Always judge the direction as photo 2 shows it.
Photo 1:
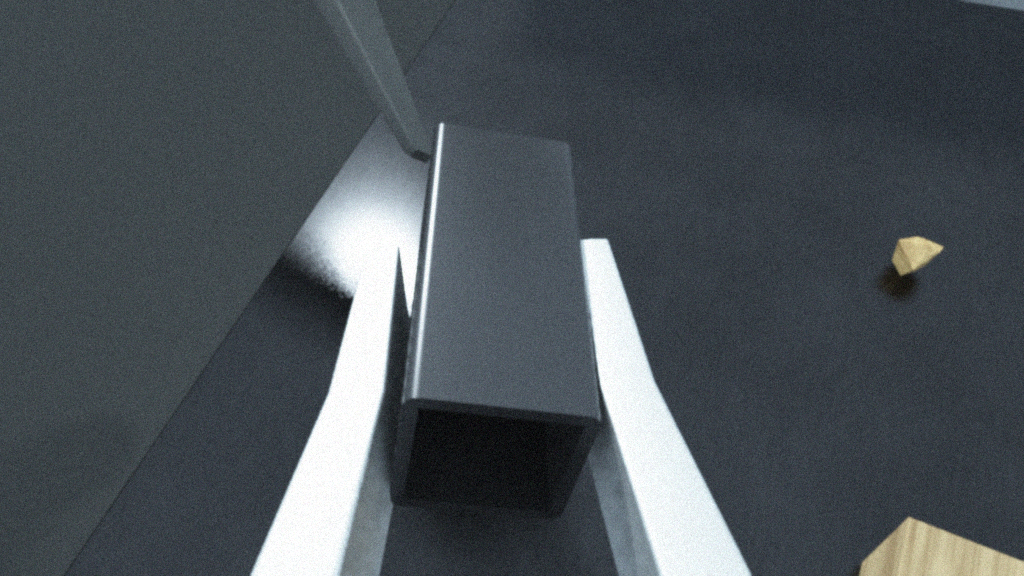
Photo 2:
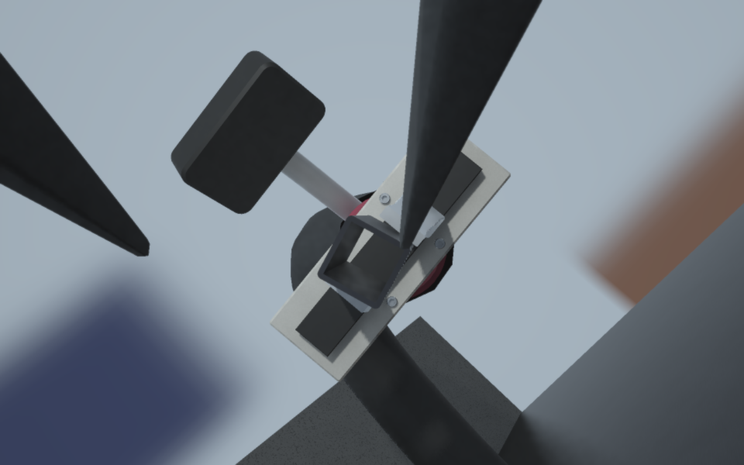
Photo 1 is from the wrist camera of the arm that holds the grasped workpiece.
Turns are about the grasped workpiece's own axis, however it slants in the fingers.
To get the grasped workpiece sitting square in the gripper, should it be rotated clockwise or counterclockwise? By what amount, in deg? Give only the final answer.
Clockwise, 11 degrees
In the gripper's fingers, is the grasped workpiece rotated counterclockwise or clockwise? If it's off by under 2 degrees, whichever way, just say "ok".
Counterclockwise
